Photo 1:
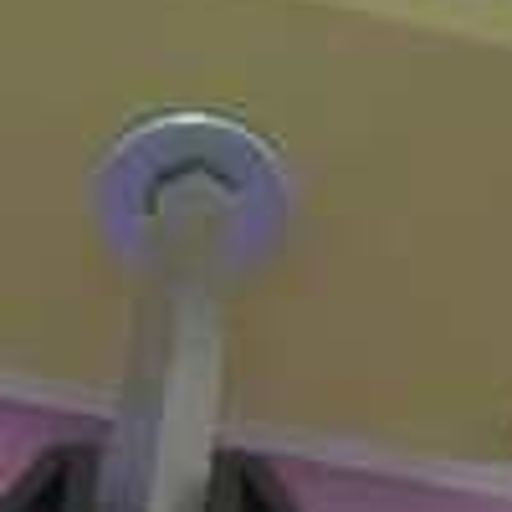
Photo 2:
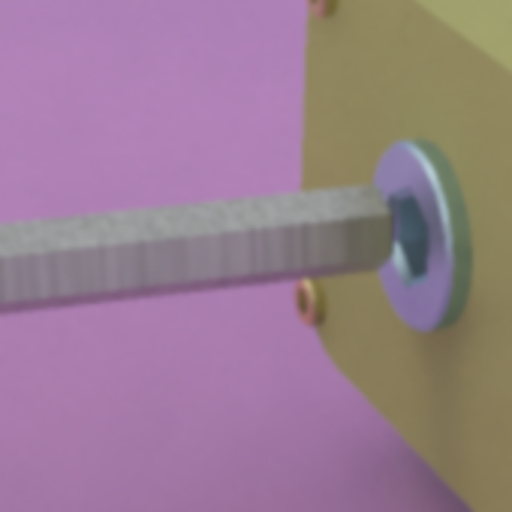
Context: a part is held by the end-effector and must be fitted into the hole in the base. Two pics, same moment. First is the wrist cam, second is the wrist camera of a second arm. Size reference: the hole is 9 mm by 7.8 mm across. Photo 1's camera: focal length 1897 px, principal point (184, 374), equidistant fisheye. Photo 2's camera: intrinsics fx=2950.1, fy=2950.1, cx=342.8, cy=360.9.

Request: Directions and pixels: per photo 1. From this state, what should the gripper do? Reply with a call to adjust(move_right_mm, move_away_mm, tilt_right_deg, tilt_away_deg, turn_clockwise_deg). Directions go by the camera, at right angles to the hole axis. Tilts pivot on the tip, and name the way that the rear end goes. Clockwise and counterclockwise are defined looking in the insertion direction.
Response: adjust(-0.5, 1.5, 2, 1, 10)
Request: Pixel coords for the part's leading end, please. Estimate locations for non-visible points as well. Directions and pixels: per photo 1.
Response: (197, 208)
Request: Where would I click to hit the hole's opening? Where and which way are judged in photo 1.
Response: (192, 206)
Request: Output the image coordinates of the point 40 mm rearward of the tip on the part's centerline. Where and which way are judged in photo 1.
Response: (159, 470)
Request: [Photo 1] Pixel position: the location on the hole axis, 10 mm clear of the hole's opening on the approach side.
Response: (188, 261)
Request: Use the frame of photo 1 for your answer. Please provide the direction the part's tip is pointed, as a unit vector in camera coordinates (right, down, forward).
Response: [0.07, -0.55, 0.83]
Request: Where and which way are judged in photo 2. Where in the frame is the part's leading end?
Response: (381, 227)
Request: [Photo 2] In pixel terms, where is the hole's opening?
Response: (407, 237)
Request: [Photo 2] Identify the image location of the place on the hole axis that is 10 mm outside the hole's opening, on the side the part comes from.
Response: (312, 250)
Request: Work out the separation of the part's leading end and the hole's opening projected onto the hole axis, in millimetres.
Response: 2.9 mm
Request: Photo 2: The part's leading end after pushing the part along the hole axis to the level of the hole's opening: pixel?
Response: (409, 223)
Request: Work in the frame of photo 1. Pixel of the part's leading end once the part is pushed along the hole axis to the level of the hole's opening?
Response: (198, 192)
